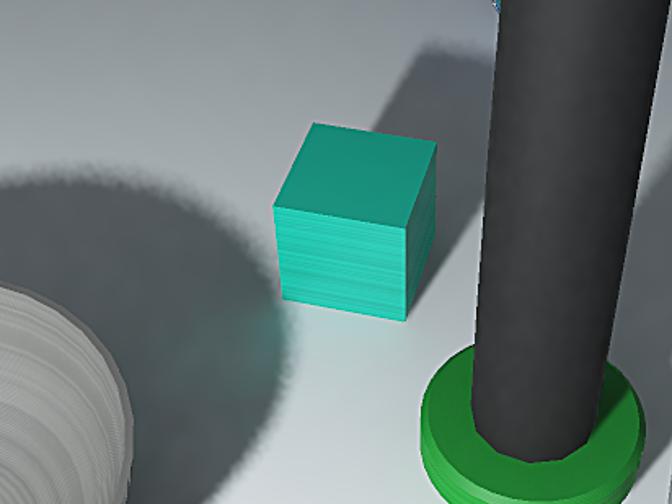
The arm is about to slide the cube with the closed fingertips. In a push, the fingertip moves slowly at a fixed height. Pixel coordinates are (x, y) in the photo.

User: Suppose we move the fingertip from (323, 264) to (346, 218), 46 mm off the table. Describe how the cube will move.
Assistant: It slides along with almost no turn.

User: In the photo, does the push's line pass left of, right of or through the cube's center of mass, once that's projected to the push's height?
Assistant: Through it
